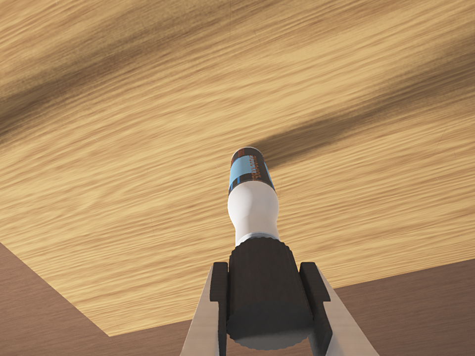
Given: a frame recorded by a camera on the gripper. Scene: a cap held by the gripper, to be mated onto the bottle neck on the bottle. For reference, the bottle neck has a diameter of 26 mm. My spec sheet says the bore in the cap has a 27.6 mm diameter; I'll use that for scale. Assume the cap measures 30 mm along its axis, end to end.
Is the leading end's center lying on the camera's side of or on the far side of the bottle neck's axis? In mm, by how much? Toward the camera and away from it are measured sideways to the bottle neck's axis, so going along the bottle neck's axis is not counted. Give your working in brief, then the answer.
Leading end at (261, 261), bottle neck at (258, 250)
Gap along the axis ≈ 10.4 mm
Pushed straight on, it lands at (259, 246)
Its miss has a component of 4.3 px towards the camera
Scale that way ≈ 1.35 px/mm
Offset = 4.3 / 1.35 = 3.2 mm
Answer: Camera's side, 3.2 mm
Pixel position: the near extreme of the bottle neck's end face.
(256, 233)
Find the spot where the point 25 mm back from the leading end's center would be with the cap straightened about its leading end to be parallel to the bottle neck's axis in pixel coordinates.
(268, 314)
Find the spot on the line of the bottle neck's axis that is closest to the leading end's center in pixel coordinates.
(260, 266)
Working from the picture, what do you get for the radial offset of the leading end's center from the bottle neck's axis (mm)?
3.2 mm
